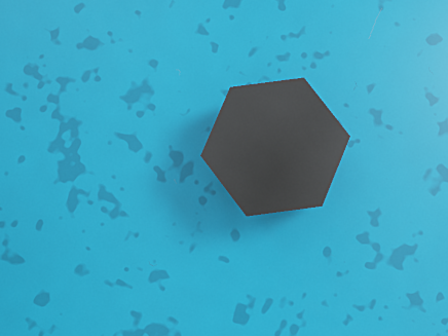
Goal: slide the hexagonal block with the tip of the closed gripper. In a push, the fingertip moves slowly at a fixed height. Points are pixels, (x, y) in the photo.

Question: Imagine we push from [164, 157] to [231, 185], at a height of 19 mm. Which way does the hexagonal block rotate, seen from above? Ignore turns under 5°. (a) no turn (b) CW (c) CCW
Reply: c
